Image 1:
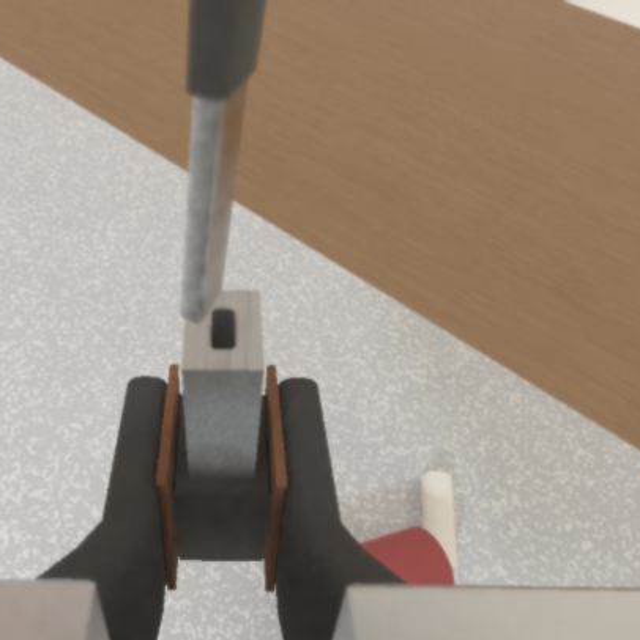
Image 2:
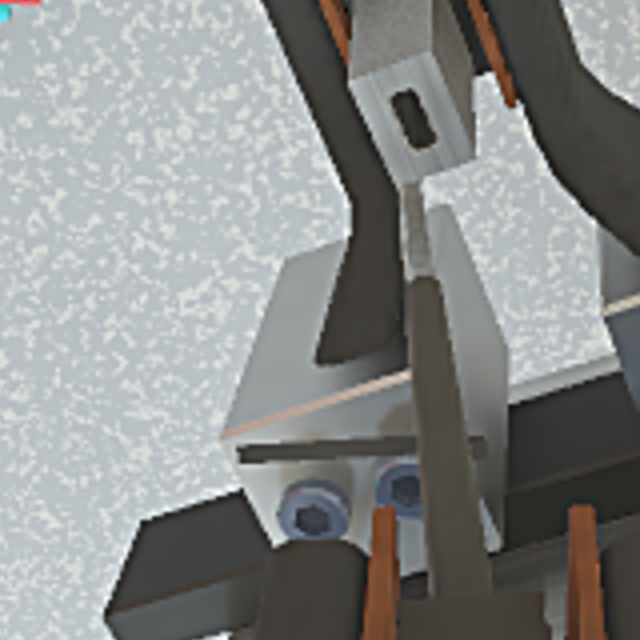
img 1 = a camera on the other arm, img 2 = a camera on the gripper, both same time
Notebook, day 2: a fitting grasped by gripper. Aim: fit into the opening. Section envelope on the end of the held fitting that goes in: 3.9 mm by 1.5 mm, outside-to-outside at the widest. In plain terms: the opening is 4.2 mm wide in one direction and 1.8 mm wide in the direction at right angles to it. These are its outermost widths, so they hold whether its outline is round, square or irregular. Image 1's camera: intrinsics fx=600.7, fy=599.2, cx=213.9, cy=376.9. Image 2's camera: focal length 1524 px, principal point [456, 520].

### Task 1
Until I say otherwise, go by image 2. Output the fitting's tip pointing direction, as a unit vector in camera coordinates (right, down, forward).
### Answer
[-0.08, -0.60, 0.79]
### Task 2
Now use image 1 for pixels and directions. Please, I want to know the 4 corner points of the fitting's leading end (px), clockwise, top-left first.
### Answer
[202, 282], [223, 289], [200, 325], [178, 318]
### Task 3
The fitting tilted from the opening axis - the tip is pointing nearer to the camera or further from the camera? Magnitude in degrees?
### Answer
Nearer, 3°
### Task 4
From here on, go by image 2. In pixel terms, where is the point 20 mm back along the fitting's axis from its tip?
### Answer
[432, 378]
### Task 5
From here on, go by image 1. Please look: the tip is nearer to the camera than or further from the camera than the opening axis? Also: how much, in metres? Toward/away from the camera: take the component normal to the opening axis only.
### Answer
Nearer, 0.0030 m
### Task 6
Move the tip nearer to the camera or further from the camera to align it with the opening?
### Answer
Further
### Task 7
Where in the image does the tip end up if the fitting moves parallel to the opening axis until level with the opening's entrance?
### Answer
[202, 358]
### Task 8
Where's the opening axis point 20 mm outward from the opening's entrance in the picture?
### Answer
[225, 30]
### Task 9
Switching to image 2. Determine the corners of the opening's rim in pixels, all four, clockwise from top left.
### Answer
[387, 98], [413, 88], [438, 144], [412, 153]
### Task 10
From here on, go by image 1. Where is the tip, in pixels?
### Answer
[201, 303]
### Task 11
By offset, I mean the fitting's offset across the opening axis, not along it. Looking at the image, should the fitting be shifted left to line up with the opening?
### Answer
No
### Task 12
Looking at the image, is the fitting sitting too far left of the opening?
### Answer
Yes
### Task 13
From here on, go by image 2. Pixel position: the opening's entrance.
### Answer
[413, 121]
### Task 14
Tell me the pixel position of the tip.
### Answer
[410, 209]
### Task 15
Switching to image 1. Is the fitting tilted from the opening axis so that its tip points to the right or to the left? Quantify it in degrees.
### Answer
Left, 5°
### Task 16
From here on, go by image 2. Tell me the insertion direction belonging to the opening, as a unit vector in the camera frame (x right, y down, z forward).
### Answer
[-0.01, -0.67, 0.75]
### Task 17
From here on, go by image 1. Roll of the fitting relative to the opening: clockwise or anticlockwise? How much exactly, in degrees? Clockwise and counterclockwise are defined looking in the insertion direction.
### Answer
Clockwise, 21°
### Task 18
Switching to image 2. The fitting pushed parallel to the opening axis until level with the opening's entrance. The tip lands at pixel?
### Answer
[411, 168]
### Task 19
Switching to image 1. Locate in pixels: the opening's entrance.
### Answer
[223, 327]
